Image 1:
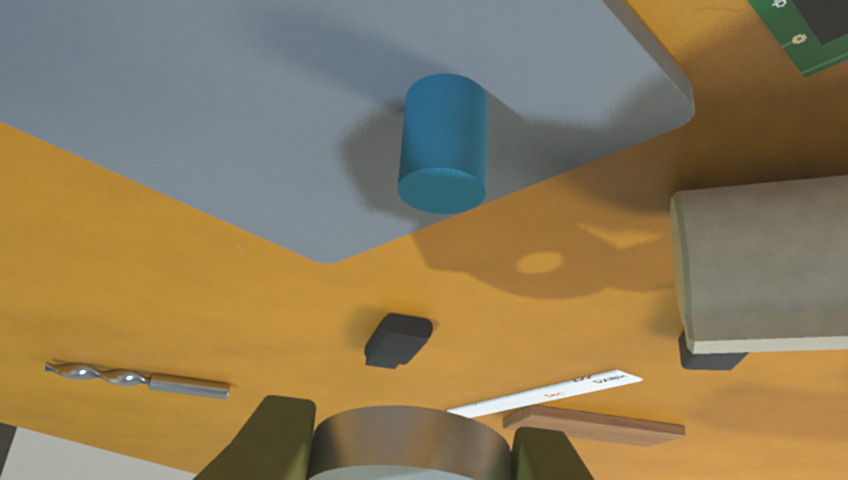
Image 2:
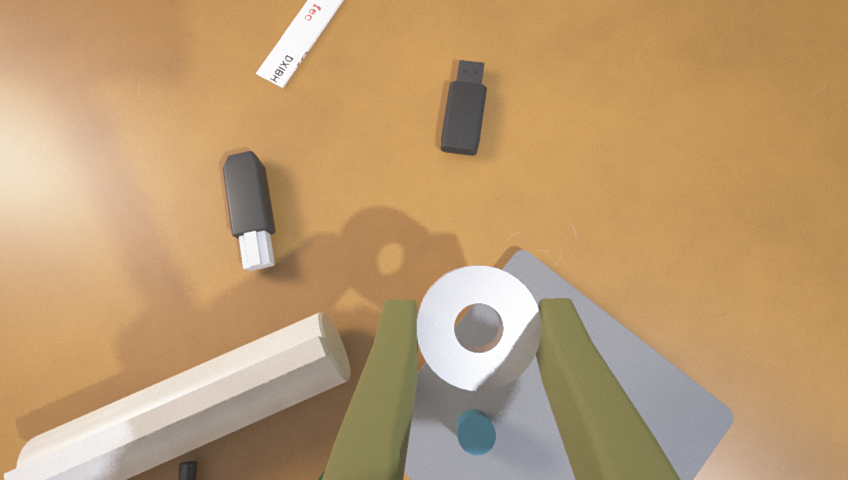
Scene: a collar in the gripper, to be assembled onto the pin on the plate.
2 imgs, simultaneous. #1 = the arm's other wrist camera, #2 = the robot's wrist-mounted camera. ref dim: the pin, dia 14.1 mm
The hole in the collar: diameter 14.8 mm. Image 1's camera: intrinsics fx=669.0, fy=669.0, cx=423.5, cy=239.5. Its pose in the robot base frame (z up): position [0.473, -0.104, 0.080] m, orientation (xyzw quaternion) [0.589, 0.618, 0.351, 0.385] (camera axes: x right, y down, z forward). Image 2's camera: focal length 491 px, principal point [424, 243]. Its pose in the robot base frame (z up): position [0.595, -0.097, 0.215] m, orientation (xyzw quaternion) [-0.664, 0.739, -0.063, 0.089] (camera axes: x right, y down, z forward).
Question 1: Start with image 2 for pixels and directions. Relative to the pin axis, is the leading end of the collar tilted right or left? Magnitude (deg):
2 degrees left
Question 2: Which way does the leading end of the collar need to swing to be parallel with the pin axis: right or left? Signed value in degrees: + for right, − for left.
+2
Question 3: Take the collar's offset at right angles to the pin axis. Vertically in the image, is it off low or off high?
High
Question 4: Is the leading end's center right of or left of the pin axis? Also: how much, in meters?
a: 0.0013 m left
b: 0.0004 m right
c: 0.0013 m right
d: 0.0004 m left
a
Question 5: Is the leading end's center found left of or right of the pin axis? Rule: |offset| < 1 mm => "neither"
Left
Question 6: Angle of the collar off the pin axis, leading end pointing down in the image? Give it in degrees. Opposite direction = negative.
-10
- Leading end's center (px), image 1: [411, 446]
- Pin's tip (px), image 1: [441, 192]
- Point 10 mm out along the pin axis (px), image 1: [438, 248]
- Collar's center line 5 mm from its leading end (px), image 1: [409, 472]
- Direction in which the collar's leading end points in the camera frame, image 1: [0.08, -0.79, 0.61]
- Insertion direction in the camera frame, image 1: [0.06, -0.89, 0.46]
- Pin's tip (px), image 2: [476, 434]
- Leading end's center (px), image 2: [475, 323]
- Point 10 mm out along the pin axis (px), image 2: [478, 439]
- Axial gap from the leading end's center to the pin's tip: 0.0325 m
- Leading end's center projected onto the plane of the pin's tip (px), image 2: [470, 328]
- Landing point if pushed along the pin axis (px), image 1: [422, 286]
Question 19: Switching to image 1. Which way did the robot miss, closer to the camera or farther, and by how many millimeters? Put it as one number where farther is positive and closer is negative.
+38.4 mm
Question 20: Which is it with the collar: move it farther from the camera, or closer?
Move it closer to the camera, 38.4 mm.
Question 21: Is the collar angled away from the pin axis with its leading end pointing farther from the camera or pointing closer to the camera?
Farther
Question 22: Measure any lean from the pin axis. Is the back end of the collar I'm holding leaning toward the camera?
Yes.
